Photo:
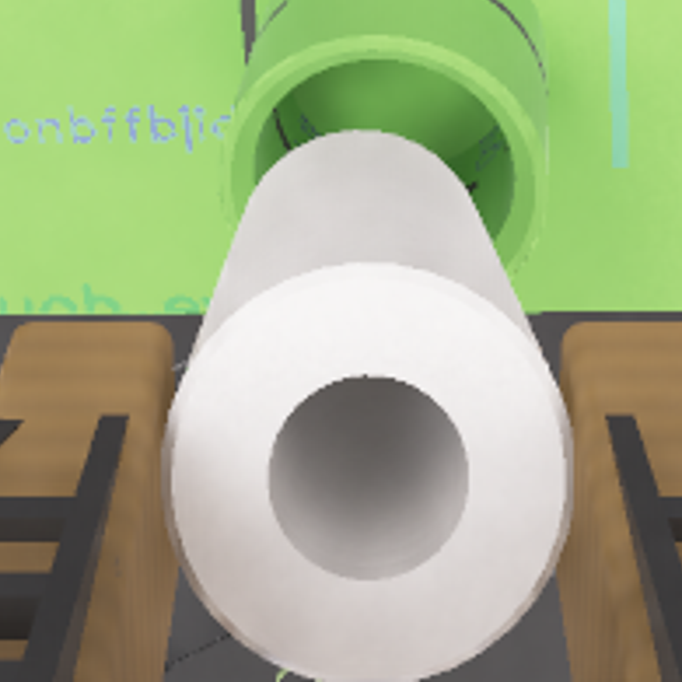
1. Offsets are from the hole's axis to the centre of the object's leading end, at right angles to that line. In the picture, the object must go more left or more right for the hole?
More right
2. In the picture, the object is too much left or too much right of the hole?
Too much left
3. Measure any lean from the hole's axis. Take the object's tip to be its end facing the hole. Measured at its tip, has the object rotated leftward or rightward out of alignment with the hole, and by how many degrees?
Leftward, 2°
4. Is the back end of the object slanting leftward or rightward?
It slants rightward.
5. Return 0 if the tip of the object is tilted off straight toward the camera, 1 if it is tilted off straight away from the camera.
1
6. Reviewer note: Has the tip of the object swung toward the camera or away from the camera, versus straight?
The tip has swung 23° away from the camera.
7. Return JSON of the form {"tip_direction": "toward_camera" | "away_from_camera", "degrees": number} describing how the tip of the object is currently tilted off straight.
{"tip_direction": "away_from_camera", "degrees": 23}
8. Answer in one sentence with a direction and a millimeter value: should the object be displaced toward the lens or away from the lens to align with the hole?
It should be displaced 1.7 mm toward the lens.
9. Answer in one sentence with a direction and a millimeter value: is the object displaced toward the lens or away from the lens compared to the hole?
It is displaced 1.7 mm away from the lens.
